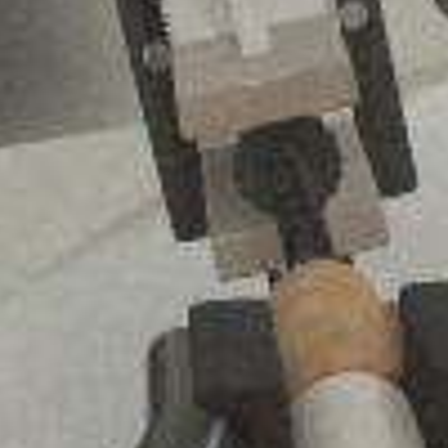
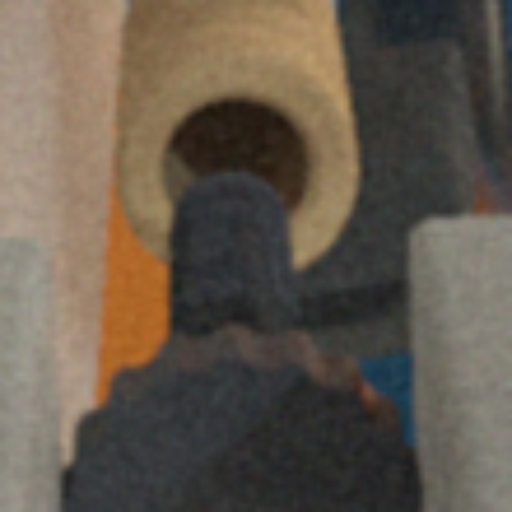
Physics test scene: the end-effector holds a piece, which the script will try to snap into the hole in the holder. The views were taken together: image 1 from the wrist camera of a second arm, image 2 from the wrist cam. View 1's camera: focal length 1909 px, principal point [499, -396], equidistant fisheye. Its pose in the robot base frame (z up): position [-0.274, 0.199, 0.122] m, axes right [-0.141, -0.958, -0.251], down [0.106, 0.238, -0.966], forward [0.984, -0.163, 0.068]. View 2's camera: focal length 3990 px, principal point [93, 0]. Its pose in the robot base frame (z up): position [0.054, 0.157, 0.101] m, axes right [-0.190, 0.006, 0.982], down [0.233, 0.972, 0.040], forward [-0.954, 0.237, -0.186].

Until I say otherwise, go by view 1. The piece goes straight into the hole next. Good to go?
Yes. It's lined up and straight, so slide it straight in.
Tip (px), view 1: [315, 279]
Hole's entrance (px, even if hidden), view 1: [322, 310]
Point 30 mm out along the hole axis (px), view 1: [294, 192]
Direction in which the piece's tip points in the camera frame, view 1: [0.18, 0.06, -0.98]
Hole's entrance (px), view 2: [235, 172]
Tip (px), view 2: [229, 227]
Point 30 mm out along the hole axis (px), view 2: [247, 413]
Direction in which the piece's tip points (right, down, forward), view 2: [0.02, -0.24, 0.97]
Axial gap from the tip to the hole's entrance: 7.9 mm
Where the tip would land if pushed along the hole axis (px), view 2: [227, 172]
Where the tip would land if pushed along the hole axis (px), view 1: [323, 313]

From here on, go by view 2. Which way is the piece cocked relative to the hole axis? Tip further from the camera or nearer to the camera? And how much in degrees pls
0 deg
